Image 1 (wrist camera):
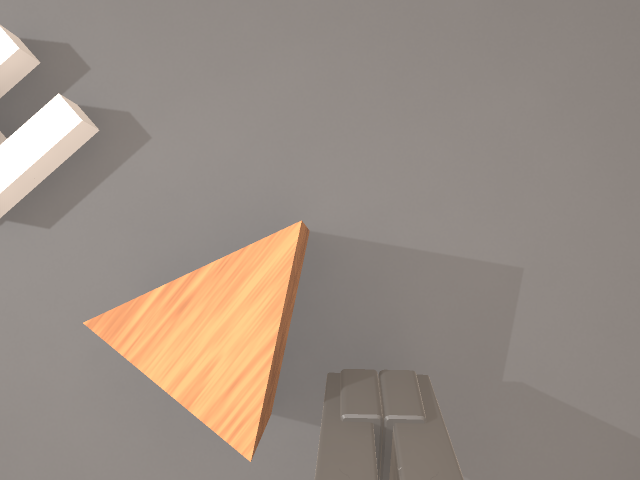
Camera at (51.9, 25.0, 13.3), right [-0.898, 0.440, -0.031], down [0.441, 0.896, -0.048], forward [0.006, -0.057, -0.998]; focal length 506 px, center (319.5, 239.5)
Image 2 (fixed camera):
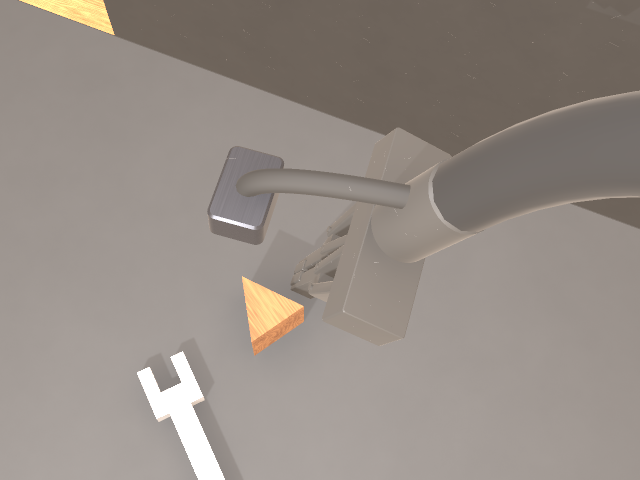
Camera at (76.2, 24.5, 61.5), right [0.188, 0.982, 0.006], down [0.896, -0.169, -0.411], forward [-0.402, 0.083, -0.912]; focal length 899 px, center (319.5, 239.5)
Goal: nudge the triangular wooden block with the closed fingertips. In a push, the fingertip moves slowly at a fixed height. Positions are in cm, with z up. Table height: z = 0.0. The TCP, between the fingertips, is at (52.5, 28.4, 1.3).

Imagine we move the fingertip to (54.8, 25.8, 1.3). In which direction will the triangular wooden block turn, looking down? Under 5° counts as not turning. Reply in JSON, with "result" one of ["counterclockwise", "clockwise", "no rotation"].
{"result": "clockwise"}
